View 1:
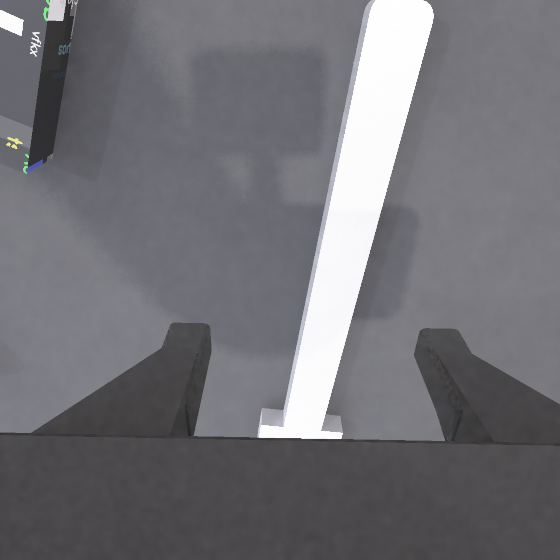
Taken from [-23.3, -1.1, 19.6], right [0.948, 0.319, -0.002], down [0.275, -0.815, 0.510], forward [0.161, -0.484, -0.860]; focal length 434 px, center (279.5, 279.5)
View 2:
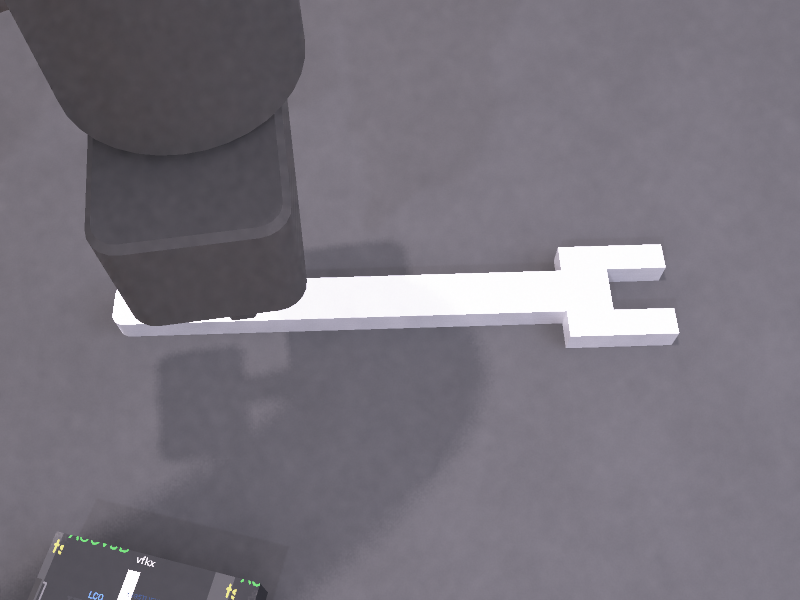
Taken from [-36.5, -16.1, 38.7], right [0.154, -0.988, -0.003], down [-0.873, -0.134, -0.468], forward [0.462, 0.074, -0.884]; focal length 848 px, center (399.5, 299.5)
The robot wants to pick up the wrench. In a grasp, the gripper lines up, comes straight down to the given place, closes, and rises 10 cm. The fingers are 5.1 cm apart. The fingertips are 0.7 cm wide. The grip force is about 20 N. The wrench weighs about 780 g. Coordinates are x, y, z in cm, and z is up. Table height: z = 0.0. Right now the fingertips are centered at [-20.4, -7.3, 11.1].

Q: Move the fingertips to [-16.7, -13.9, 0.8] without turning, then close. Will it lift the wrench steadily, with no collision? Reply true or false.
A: true

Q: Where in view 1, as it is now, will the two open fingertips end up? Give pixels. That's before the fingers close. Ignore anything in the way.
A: [274, 327] and [368, 329]

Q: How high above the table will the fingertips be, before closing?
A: 0.8 cm

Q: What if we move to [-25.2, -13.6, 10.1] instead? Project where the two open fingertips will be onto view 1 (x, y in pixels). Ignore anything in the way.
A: [20, 428] and [180, 431]

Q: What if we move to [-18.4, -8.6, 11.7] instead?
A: [273, 408] and [469, 412]

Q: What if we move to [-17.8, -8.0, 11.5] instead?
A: [299, 392] and [495, 396]

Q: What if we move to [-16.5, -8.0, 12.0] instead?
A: [349, 420] and [549, 424]
